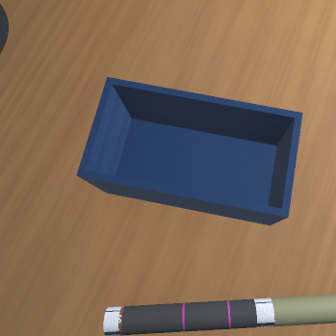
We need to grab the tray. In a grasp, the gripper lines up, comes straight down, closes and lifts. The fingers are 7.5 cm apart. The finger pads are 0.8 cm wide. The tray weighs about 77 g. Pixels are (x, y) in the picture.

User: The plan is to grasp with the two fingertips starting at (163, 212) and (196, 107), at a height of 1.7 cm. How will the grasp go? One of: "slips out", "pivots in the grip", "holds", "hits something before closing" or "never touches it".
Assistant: holds
